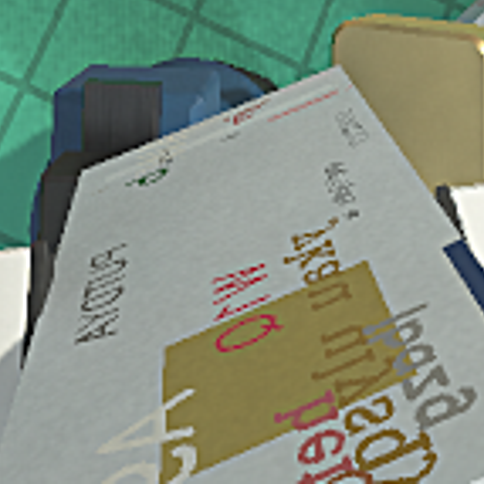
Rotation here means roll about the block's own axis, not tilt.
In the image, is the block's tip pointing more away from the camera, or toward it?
away
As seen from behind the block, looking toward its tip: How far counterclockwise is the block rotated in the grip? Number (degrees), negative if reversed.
+14
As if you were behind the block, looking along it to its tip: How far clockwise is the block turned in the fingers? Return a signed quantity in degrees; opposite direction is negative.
-14
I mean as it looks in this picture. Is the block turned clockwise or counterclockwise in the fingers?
counterclockwise
